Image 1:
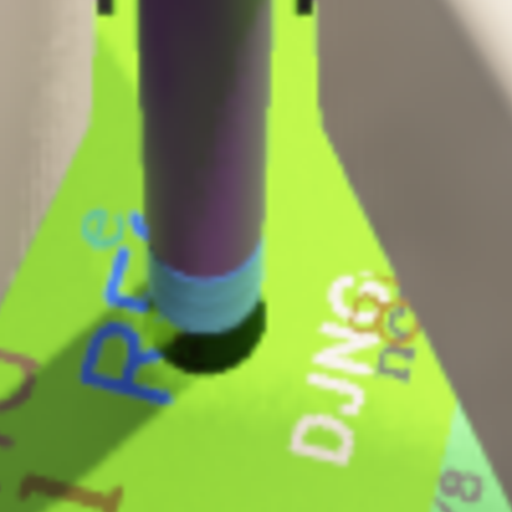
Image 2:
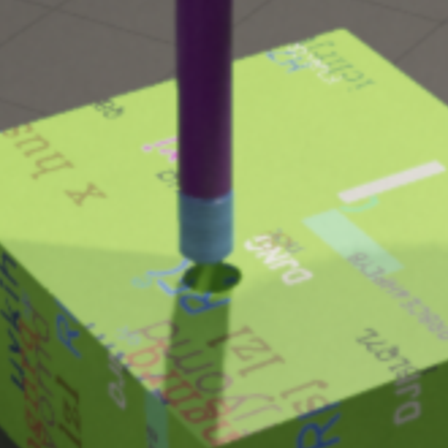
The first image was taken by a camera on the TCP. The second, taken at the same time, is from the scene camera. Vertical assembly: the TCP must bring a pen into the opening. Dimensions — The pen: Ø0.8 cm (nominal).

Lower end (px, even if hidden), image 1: (204, 282)
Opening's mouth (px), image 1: (206, 316)
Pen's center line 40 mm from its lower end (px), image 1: (204, 31)
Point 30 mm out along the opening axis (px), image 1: (187, 145)
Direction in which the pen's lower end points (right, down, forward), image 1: [0.00, 0.56, 0.83]
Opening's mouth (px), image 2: (212, 276)
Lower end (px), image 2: (205, 254)
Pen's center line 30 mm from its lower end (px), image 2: (204, 65)
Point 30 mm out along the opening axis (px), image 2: (206, 93)
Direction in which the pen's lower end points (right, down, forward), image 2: [-0.05, 0.89, 0.46]
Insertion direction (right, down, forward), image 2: [-0.02, 0.87, 0.49]
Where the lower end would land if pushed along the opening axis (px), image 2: (206, 273)
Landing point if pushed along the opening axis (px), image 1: (206, 299)

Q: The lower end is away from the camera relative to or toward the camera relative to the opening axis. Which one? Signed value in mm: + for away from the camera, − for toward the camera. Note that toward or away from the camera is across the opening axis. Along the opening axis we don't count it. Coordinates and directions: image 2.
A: 1

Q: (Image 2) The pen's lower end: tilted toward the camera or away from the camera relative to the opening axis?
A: Toward

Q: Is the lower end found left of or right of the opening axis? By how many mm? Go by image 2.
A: Left, 1 mm

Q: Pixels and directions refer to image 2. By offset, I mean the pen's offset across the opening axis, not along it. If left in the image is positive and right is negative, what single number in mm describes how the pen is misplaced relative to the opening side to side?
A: +1 mm

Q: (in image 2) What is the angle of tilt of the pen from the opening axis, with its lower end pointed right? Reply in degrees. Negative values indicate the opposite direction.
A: -1
